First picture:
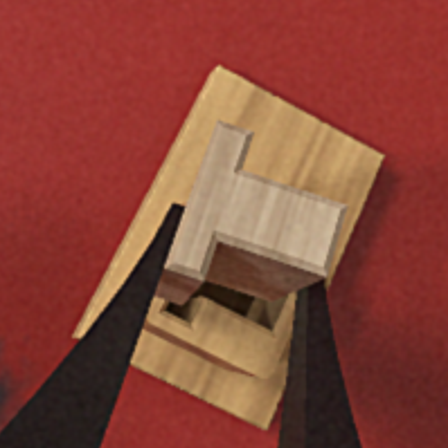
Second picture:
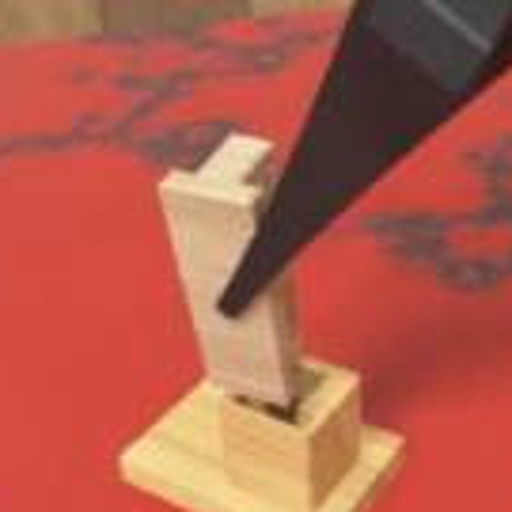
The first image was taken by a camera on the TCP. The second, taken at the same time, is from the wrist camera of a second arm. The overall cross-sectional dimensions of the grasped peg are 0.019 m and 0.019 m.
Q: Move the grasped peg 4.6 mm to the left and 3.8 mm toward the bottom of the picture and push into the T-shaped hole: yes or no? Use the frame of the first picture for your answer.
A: No. That move goes the wrong way. Swing the grasped peg's tail end 9° to the right and 3° toward the bottom of the picture, pivoting on its leading end. Twist it 7° clockwise, as seen from its tail end. Shift the grasped peg 4.6 mm to the right and 3.8 mm toward the bottom of the picture. Then guide it straight in.
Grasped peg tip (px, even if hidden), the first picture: (226, 258)
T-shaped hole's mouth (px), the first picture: (238, 283)
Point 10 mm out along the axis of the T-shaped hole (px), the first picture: (252, 281)
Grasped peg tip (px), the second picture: (268, 368)
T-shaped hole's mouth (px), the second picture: (290, 388)
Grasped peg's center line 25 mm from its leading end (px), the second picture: (252, 286)
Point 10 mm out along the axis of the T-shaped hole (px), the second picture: (288, 355)
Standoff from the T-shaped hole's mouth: 9.6 mm
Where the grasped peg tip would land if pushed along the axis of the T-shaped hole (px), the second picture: (270, 400)
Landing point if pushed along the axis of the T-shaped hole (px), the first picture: (213, 260)

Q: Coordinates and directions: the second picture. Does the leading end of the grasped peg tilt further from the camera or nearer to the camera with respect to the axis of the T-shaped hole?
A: Further

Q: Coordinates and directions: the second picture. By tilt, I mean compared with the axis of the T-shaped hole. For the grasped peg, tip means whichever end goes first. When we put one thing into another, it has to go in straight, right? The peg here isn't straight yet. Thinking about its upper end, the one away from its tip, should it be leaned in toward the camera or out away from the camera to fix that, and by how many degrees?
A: Out away from the camera, 8 degrees.
